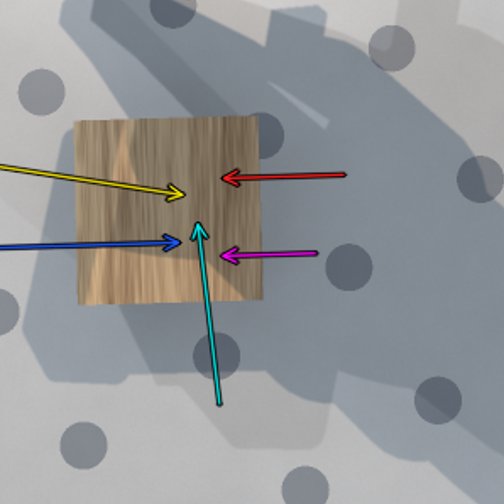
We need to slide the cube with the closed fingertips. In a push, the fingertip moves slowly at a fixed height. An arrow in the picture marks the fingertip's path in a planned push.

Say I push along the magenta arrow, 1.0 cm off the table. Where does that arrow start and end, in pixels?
From (315, 253) to (223, 256)

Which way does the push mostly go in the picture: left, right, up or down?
left

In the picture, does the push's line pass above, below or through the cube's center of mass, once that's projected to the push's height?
Below it

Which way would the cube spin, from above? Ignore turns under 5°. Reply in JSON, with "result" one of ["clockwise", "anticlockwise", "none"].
{"result": "clockwise"}
